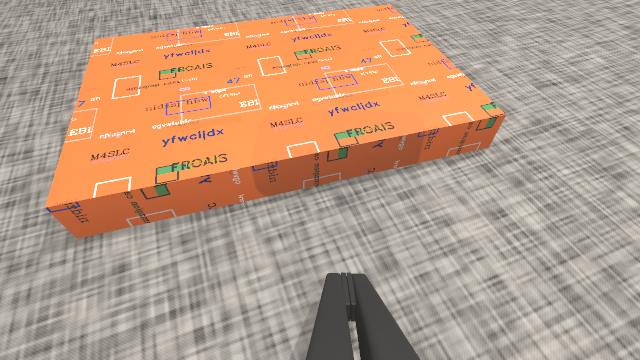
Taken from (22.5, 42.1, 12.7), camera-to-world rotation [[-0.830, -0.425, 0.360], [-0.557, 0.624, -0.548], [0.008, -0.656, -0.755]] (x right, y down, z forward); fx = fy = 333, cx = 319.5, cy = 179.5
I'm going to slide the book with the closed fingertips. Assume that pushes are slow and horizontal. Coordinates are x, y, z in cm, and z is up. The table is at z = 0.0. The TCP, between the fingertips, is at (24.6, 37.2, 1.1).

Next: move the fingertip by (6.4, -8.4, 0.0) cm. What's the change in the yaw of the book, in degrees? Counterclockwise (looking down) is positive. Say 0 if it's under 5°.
13

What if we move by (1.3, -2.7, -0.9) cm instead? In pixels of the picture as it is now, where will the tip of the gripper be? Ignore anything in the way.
(350, 225)

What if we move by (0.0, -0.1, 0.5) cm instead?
(348, 271)
